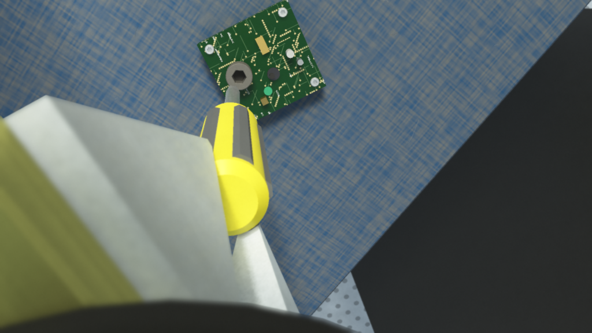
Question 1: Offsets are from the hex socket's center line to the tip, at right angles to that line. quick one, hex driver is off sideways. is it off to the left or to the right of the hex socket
to the left

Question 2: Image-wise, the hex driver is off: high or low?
Low

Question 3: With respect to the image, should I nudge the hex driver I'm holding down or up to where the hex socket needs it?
up

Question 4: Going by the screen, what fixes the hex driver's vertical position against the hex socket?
Bring it higher
